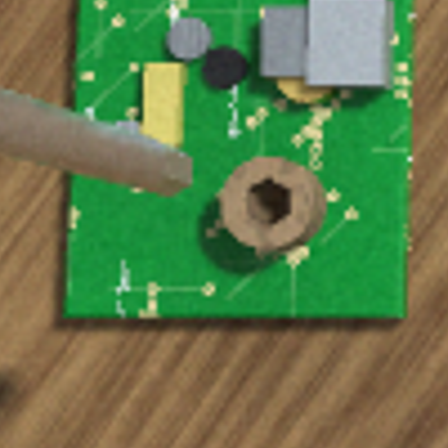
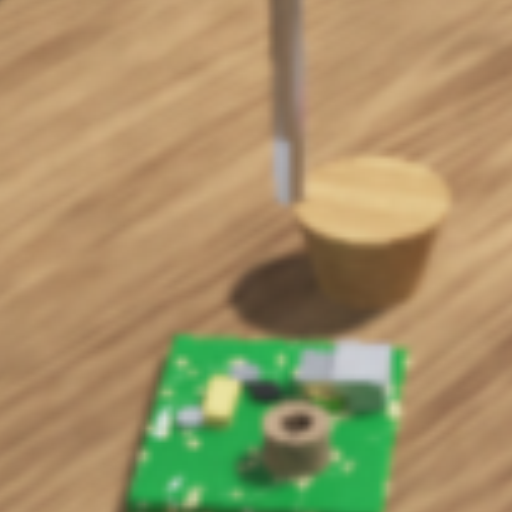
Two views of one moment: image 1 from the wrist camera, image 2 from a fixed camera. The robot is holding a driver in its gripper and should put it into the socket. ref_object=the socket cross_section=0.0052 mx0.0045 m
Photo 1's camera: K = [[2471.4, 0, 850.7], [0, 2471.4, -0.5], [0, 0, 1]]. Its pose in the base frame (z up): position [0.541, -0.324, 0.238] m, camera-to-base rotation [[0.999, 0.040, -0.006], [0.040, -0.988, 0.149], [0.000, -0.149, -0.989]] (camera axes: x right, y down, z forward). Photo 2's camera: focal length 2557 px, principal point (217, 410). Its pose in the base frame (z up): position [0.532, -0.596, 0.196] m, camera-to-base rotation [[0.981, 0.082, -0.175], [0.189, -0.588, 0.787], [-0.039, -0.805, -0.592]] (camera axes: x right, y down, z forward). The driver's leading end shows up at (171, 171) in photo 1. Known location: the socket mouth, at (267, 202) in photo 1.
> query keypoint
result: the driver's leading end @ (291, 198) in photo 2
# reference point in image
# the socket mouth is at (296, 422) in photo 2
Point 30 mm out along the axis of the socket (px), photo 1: (191, 180)
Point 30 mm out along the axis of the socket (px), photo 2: (291, 244)
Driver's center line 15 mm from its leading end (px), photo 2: (288, 100)
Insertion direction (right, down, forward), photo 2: [0.04, 0.80, 0.59]
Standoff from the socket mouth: 37 mm
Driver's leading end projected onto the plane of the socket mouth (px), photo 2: (297, 421)
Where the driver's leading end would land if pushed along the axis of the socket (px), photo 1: (268, 200)
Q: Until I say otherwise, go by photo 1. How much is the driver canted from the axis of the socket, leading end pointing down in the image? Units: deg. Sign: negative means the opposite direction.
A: 0.0
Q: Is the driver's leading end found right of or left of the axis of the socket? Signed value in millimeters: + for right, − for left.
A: 0
